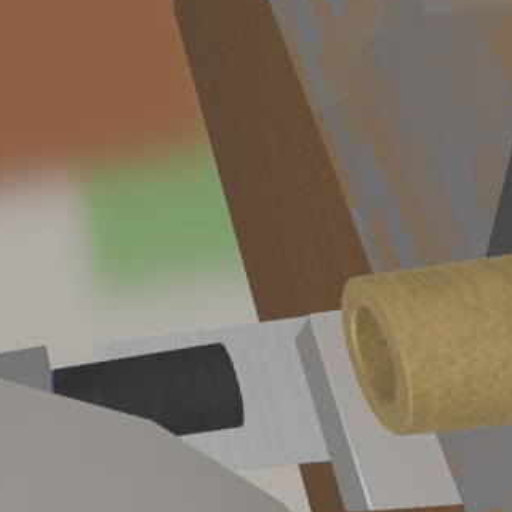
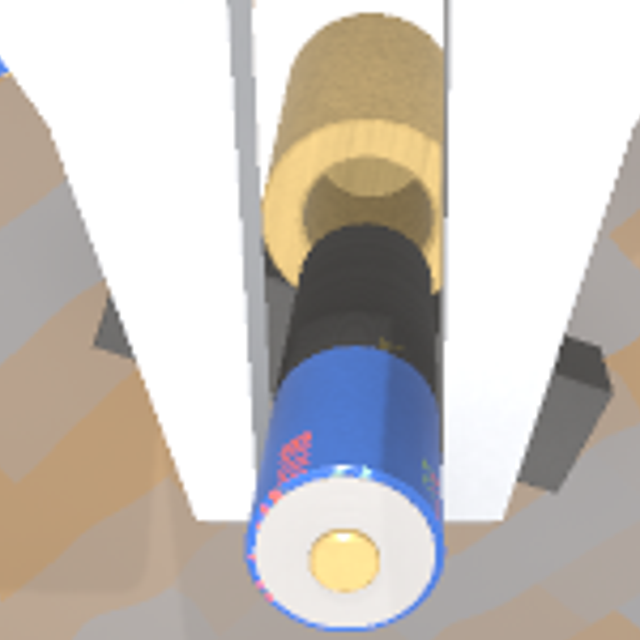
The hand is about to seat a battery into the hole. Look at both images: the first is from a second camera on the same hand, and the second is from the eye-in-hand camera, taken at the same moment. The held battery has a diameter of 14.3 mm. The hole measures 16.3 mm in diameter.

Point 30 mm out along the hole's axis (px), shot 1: (194, 375)
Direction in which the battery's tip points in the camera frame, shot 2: [-0.01, -0.43, 0.90]
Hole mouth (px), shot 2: (367, 221)
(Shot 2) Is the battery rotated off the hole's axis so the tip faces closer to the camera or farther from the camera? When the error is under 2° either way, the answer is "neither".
Farther
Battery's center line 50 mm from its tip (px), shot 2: (344, 555)
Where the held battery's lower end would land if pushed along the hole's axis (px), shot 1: (381, 365)
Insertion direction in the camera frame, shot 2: [-0.03, -0.50, 0.86]
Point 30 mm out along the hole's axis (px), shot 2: (363, 342)
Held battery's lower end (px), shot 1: (231, 383)
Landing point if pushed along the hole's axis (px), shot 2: (368, 193)
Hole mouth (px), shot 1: (371, 353)
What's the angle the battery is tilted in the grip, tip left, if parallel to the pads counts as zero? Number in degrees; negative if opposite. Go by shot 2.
0.0
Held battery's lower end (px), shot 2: (365, 284)
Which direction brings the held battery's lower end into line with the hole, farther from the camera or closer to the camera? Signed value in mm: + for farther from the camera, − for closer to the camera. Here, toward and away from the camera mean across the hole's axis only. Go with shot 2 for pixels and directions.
+4
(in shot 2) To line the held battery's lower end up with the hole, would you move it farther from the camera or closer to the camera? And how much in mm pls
Farther, 4 mm
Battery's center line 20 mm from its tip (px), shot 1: (117, 401)
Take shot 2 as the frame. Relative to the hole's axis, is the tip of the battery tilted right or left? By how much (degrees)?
Right, 0.9°
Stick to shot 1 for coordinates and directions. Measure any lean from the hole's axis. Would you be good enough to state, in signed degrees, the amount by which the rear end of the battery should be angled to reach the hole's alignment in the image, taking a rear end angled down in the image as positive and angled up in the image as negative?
-1.9°
